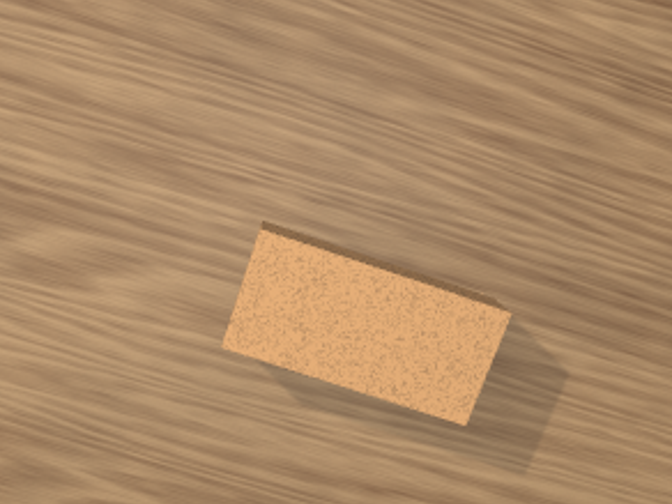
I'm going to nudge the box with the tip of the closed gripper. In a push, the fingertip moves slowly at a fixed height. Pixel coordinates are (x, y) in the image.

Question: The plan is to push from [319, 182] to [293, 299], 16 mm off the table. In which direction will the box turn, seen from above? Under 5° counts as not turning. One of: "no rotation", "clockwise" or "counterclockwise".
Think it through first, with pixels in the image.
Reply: In the image, it goes mostly down.
The center of mass is at [362, 322].
The push's line passes left of the center of mass.
Pushing down, left of the center of mass, turns it counterclockwise.
Answer: counterclockwise
